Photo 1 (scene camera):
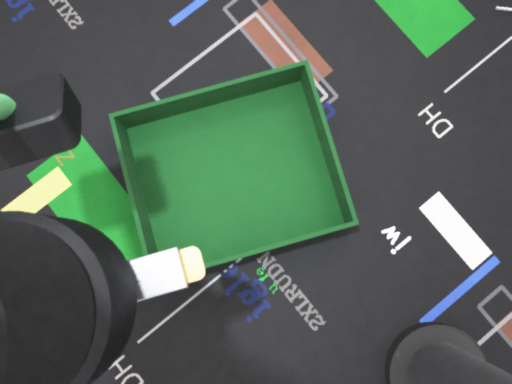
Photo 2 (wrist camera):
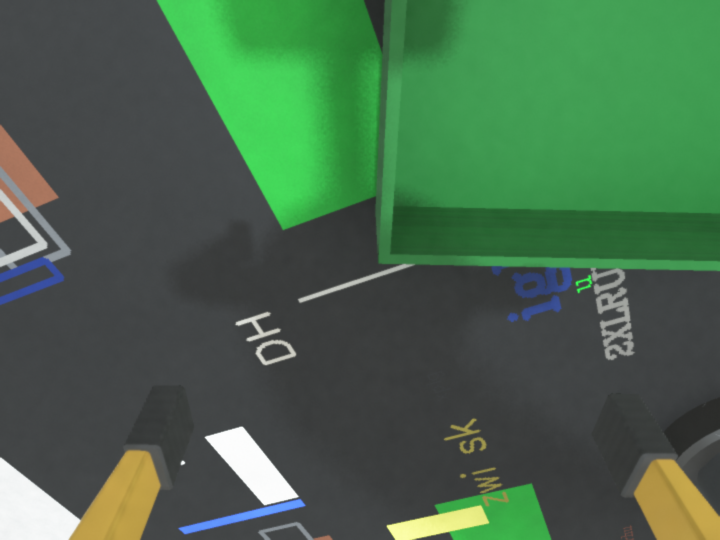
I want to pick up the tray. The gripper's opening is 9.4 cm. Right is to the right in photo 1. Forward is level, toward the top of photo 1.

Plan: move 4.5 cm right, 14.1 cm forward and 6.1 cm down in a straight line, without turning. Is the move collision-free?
Yes.
